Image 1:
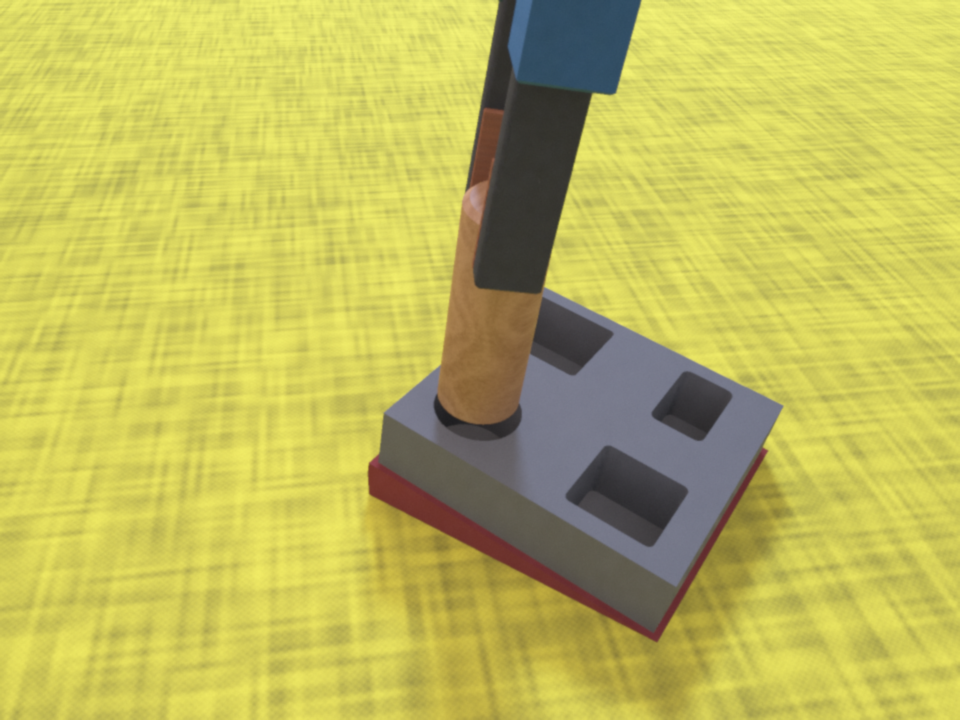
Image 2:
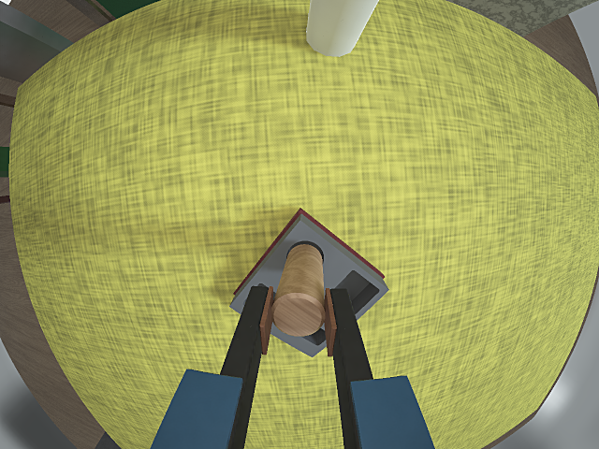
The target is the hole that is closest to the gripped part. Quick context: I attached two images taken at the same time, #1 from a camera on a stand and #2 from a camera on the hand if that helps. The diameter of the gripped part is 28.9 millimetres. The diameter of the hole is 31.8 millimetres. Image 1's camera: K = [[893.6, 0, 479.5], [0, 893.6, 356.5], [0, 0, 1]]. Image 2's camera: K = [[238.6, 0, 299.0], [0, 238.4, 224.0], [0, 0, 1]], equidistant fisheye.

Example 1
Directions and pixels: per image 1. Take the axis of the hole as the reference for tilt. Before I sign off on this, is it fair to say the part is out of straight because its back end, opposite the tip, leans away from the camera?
No
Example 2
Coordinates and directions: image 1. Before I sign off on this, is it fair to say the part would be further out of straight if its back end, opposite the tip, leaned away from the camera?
No
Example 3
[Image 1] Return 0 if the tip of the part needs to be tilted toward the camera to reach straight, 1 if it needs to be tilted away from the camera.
0
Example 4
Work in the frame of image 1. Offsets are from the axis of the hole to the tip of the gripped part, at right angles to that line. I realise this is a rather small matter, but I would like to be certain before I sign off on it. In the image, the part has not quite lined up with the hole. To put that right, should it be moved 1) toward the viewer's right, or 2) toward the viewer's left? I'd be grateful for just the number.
1
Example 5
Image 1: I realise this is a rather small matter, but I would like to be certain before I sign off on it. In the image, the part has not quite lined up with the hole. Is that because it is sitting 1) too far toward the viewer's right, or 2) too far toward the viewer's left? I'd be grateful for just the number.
2
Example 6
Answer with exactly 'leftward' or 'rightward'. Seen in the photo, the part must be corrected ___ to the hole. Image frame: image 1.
rightward
